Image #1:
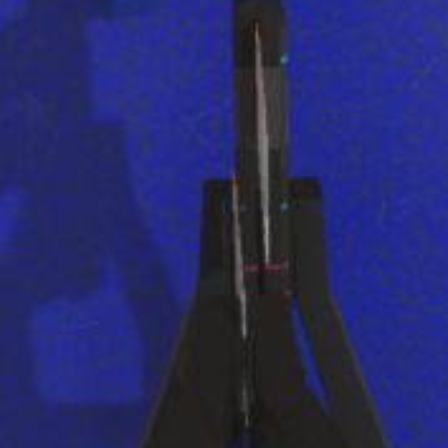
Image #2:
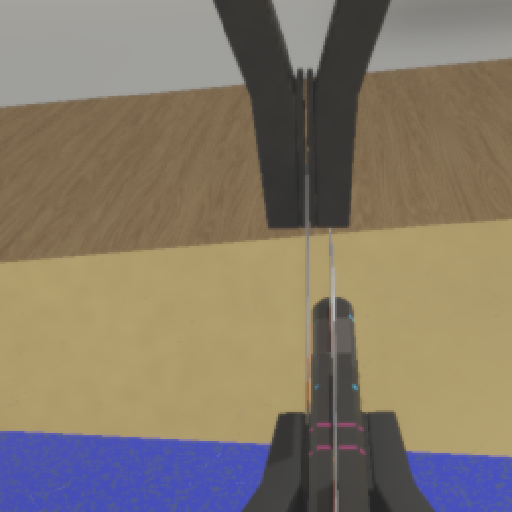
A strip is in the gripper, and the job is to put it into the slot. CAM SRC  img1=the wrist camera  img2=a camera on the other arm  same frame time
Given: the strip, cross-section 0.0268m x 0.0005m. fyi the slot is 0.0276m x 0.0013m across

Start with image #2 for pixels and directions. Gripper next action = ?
Tilt the strip's rear end 2° to the near side, pivoting on its tip. Shift the strip 5 mm right and 7 mm to the near side. Then guide it straight in.
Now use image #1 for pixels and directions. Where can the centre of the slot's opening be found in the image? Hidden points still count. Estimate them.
(260, 245)
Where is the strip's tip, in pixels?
(234, 221)
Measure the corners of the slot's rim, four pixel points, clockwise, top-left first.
(256, 189), (262, 189), (264, 298), (258, 298)
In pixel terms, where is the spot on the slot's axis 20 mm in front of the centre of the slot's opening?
(263, 294)
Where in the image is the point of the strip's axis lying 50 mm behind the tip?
(244, 350)
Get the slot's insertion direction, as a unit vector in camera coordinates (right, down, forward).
[0.00, -0.40, 0.92]
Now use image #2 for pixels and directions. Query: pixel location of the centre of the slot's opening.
(333, 409)
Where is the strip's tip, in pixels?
(308, 390)
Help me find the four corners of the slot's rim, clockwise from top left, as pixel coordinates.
(329, 375), (335, 375), (337, 448), (330, 448)
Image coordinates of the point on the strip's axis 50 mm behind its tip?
(307, 173)
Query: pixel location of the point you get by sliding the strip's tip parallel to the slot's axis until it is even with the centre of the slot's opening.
(308, 393)
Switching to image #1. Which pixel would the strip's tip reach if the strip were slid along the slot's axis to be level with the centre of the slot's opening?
(234, 220)
